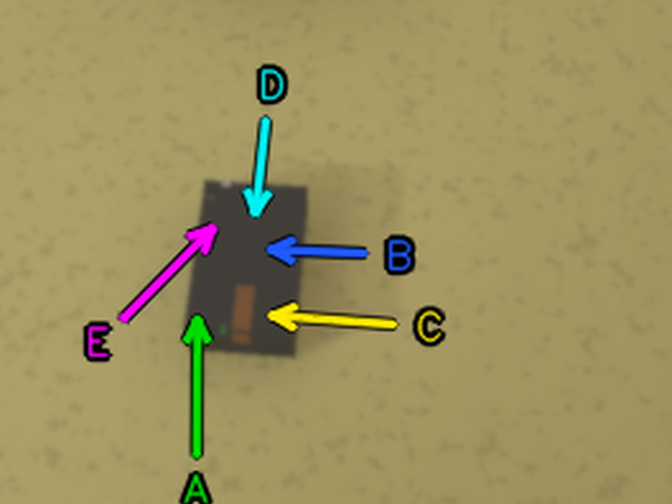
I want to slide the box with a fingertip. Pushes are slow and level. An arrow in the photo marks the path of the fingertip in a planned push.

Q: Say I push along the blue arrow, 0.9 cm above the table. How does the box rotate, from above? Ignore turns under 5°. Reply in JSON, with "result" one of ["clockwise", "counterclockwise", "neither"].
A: {"result": "counterclockwise"}
